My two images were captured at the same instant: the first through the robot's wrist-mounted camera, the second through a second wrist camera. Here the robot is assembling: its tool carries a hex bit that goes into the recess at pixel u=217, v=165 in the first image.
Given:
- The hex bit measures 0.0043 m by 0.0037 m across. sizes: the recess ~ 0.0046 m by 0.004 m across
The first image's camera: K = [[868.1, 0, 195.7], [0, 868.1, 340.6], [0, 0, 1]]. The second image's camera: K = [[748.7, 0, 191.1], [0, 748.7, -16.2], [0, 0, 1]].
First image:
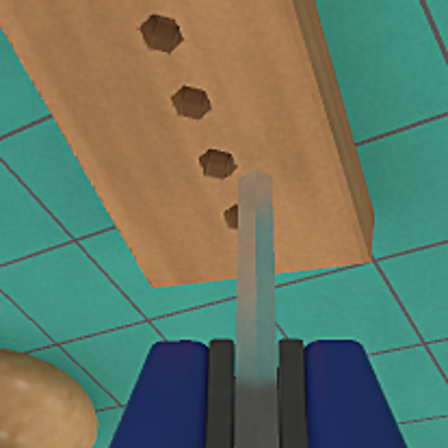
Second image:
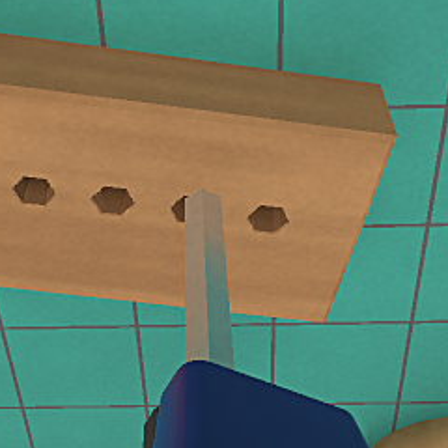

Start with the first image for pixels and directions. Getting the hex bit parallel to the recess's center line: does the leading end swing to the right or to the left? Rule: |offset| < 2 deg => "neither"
right

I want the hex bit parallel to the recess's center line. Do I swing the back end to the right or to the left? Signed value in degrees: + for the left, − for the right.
7.5

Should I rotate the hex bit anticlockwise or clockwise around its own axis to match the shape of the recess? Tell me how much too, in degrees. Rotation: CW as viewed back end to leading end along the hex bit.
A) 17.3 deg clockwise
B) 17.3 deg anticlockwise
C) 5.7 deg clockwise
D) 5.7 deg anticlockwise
B

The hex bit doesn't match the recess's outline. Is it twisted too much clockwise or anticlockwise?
clockwise

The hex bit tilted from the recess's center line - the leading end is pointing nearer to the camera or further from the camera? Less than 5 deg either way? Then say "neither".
neither

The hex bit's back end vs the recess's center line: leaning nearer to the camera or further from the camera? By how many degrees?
nearer, 4.0 deg

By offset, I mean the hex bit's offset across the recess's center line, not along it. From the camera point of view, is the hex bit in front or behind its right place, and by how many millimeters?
In front, 1.9 mm

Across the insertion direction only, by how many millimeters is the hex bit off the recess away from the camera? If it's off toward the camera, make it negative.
-1.9 mm

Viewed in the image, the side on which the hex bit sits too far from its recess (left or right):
Right

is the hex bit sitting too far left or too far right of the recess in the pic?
too far right
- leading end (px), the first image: (255, 183)
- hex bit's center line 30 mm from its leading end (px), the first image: (256, 403)
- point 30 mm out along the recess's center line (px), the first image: (164, 376)
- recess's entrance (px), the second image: (191, 211)
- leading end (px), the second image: (203, 204)
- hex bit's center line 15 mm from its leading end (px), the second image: (208, 320)
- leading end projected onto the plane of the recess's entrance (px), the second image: (203, 178)
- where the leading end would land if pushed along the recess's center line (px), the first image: (260, 161)
